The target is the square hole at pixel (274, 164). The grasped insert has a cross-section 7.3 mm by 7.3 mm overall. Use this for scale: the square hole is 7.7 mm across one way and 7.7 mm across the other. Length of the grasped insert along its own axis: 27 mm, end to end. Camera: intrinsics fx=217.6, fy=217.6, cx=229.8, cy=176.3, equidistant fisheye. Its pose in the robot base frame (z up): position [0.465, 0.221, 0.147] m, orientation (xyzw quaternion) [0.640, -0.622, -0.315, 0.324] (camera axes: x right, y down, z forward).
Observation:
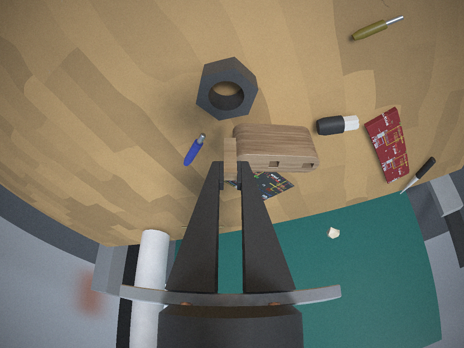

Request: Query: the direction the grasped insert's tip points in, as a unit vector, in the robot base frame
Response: [-0.01, 0.01, -1.00]
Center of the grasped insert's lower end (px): [229, 141]
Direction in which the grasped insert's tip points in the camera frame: [-0.01, -0.80, 0.60]
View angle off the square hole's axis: 51°
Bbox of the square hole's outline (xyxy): [268, 161, 279, 167]
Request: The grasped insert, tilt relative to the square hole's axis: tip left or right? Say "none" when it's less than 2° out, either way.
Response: none
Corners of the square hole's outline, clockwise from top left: [270, 161], [279, 161], [277, 167], [268, 167]
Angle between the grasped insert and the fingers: 1°
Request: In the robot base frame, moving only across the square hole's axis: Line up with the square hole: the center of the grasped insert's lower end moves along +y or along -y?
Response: -y
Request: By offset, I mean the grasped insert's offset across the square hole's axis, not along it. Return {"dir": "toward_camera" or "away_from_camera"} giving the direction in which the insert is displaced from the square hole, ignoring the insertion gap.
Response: {"dir": "toward_camera"}
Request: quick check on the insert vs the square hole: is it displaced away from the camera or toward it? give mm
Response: toward the camera, 41.4 mm
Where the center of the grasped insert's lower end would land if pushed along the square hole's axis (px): [230, 129]
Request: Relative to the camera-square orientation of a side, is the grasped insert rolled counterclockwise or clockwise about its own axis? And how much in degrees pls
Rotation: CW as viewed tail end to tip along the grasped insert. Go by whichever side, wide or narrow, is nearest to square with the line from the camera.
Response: Hard to tell from this view: somewhere between 33° clockwise and 8° counterclockwise. I'd look again from closer, or from another side.
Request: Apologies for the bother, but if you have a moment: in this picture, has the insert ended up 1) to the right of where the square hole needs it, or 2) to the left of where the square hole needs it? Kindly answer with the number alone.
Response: 2
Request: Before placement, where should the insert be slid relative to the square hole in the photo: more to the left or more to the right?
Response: It should be slid more to the right.
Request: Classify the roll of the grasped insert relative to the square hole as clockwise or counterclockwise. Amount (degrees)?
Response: Unclear from this view: somewhere between 23° clockwise and 18° counterclockwise. I'd look again from closer, or from another side.
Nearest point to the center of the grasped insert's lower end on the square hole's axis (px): [275, 176]
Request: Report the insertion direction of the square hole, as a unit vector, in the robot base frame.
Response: [0.00, 0.00, -1.00]
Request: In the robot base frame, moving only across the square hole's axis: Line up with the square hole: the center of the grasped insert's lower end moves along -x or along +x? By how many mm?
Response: 35.5 mm -x
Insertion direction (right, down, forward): [0.00, -0.81, 0.59]
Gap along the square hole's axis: 11.8 mm
